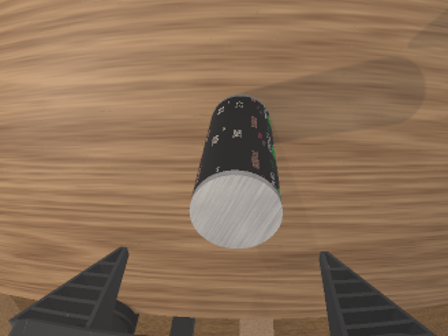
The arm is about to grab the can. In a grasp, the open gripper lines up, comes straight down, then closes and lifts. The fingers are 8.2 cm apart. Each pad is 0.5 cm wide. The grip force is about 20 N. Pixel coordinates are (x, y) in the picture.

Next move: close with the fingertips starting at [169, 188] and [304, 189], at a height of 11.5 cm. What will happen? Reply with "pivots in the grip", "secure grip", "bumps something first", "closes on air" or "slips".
secure grip
